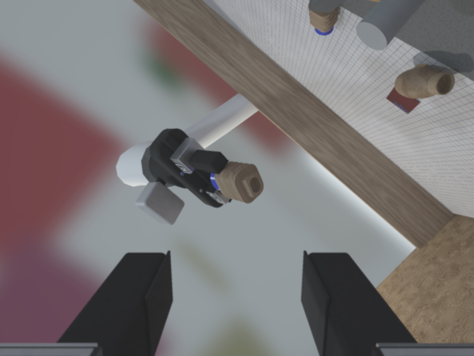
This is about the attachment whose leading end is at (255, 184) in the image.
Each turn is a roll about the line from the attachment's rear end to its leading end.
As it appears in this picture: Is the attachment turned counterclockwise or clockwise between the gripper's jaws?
Clockwise
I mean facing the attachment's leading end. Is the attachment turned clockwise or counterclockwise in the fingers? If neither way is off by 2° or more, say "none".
Clockwise
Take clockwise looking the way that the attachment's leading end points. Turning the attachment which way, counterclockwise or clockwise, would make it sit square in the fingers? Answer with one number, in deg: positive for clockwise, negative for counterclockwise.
17
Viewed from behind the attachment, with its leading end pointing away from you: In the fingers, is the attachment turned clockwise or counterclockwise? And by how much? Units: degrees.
Counterclockwise, 17°
